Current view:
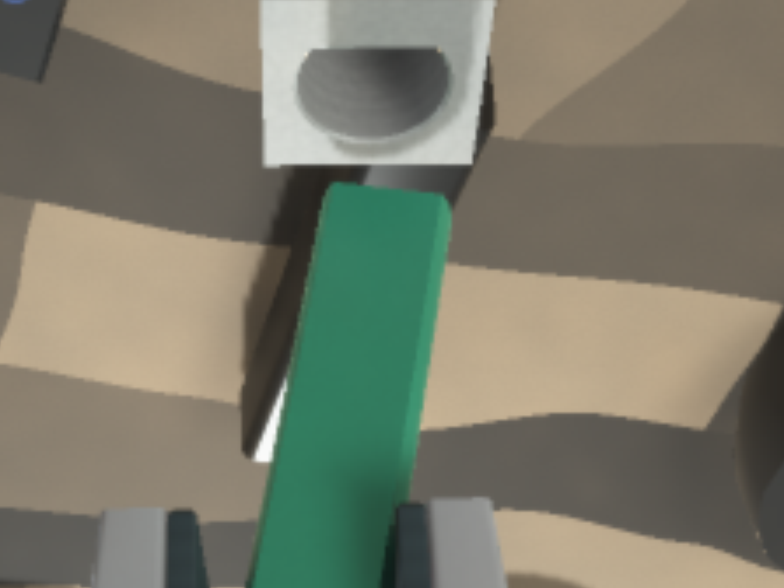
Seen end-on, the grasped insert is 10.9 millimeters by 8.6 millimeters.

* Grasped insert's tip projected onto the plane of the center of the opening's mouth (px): x=384, y=177
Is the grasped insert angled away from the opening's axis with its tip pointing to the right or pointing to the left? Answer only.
Right
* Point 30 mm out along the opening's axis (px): x=391, y=407
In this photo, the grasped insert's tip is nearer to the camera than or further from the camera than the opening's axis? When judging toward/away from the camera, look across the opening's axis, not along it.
Further
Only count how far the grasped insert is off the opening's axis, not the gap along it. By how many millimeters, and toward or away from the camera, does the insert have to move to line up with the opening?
10.3 mm toward the camera.
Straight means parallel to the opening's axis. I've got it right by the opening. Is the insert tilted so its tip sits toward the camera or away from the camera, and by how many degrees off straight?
Tip away from the camera, 2°
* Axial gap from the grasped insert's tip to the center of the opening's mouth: 3.9 mm
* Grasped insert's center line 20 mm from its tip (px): x=352, y=410
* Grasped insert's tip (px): x=386, y=214
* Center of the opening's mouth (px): x=373, y=86
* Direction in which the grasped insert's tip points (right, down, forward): [0.15, -0.89, 0.44]
